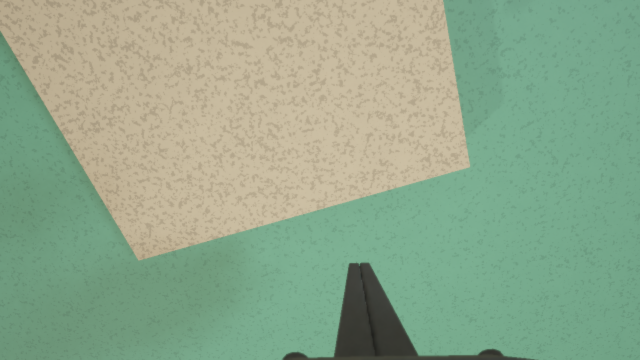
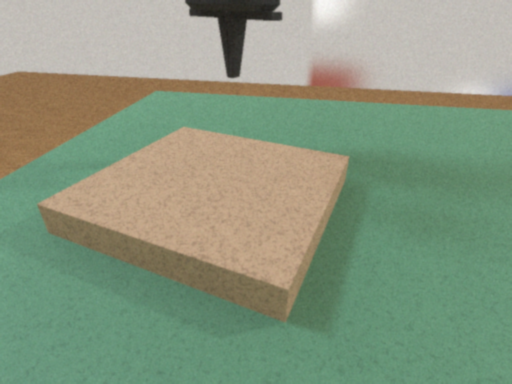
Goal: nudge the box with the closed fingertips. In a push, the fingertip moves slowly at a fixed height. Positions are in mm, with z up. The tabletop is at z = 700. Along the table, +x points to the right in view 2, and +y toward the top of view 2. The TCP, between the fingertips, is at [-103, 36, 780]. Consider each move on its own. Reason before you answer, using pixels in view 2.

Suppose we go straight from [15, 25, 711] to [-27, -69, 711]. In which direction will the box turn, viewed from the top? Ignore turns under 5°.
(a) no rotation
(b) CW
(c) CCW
Center of mass: [216, 190]
Path: [351, 154] to [328, 205]
Looking along the push, its line passes 85 mm left of the center of mass.
Pushing on the left turns it clockwise.
Answer: b

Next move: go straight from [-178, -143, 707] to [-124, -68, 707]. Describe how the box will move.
Center of mass: [216, 190]
Path: [80, 280] to [198, 206]
The line of the push goes through the center of mass.
That leaves almost no lever to turn it.
Answer: It slides along with almost no turn.

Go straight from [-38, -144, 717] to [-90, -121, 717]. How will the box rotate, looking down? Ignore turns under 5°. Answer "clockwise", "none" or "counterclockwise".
Center of mass: [216, 190]
Path: [335, 270] to [240, 241]
Looking along the push, its line passes 54 mm left of the center of mass.
Pushing on the left turns it clockwise.
Answer: clockwise

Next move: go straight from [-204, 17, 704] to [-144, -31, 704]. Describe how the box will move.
Center of mass: [216, 190]
Path: [131, 159] to [182, 184]
Looking along the push, its line passes 3 mm right of the center of mass.
That leaves almost no lever to turn it.
Answer: It slides along with almost no turn.

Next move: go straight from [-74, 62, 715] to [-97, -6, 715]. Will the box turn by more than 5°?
Center of mass: [216, 190]
Path: [262, 135] to [238, 162]
The line of the push goes through the center of mass.
That leaves almost no lever to turn it.
Answer: No

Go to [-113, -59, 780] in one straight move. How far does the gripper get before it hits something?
Path of the gripper's tip: [233, 77] to [208, 107]
Height above the table: 80 mm to 80 mm
Nothing is in the way.
Answer: All the way
